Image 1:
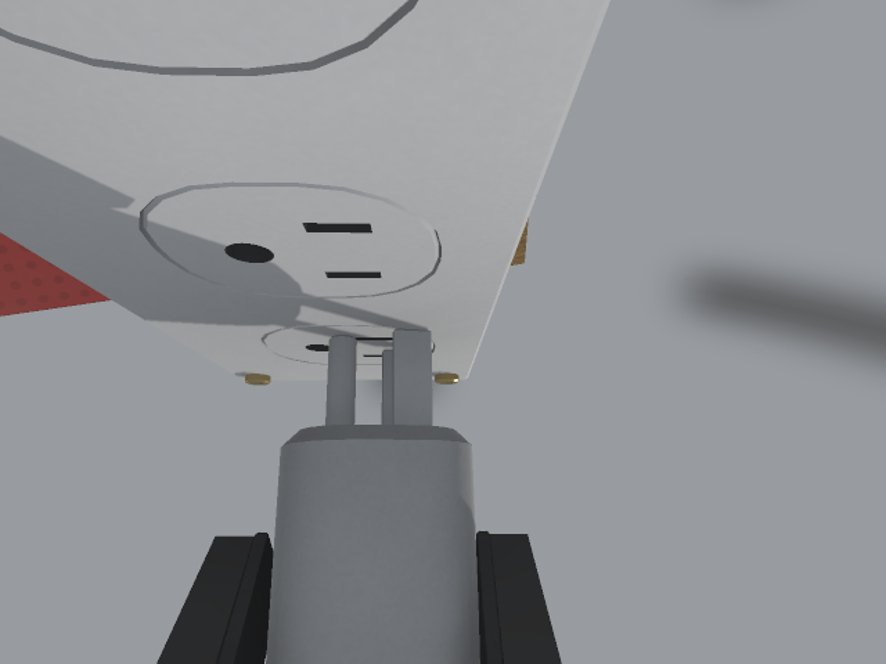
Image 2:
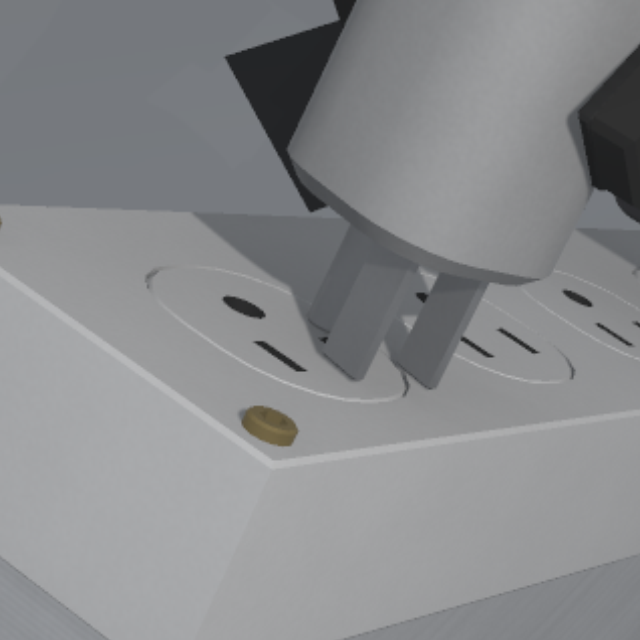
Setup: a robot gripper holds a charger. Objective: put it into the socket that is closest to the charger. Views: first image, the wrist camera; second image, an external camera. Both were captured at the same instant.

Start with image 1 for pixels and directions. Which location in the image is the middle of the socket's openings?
[350, 347]
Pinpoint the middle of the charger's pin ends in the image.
[376, 339]
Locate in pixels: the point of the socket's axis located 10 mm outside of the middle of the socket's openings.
[348, 400]
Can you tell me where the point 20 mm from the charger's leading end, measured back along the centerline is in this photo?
[375, 454]
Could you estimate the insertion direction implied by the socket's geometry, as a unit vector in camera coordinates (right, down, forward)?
[-0.01, -0.96, 0.28]
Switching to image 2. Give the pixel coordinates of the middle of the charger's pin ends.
[352, 351]
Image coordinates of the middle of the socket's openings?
[280, 332]
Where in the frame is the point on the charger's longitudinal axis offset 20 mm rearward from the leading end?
[424, 205]
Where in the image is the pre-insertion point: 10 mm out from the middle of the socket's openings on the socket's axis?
[313, 257]
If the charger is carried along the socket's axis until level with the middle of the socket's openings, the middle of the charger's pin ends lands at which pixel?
[351, 353]
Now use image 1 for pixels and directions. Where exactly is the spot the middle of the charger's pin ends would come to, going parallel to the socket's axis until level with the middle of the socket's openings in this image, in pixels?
[376, 337]
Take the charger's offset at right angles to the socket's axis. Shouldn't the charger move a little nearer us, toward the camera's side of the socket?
No
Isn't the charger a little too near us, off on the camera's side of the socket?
Yes
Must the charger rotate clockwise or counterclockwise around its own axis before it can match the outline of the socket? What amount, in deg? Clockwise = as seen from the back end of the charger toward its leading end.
12° counterclockwise
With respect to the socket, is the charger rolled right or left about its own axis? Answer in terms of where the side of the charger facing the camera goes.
right
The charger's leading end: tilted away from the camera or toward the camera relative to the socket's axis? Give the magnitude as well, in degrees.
1° away
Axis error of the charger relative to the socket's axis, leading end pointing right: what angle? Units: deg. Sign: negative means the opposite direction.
-1
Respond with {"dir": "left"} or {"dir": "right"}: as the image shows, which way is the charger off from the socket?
{"dir": "right"}
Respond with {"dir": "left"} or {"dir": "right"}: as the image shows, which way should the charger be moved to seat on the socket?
{"dir": "left"}
